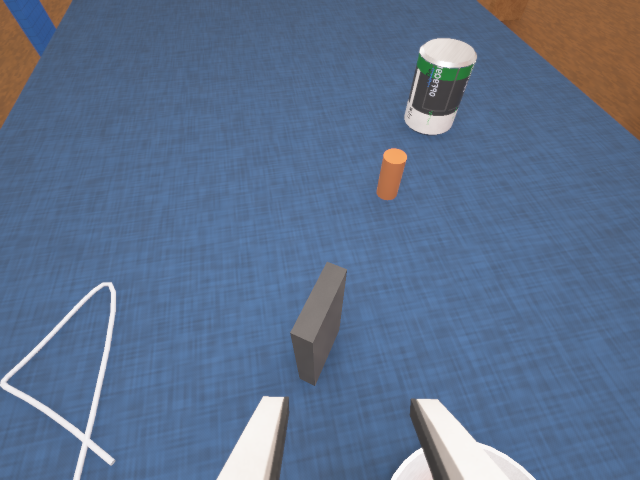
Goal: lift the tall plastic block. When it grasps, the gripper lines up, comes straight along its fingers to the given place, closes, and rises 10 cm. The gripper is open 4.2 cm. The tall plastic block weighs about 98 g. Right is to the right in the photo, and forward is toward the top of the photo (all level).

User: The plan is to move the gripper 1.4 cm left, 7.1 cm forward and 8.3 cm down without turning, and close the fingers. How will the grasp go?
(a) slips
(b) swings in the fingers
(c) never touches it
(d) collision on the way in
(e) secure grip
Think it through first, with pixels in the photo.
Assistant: Open fingertips: [283, 310] and [346, 311]
Their height above the table: 11.4 cm
Way in: clear.
The fingers overlap it by 1.2 cm from their tips.
Width at the pads: 2.2 cm
Once gripped, the pads press on it head-on.
Weight: about 98 g
Center of mass: [320, 331]
The pads can hold that.
Answer: e

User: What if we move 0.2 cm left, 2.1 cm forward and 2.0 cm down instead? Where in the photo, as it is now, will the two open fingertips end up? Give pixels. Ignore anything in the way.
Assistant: [290, 359] and [386, 360]

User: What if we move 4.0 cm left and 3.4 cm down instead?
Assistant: [201, 418] and [298, 420]

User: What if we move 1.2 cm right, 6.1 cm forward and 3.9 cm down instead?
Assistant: [321, 295] and [398, 296]

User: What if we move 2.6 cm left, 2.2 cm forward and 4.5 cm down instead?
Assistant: [246, 372] and [330, 373]

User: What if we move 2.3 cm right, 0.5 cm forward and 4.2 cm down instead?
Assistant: [346, 408] and [437, 409]

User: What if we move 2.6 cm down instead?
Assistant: [294, 415] and [395, 417]

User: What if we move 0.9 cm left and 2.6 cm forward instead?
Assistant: [269, 332] and [376, 333]
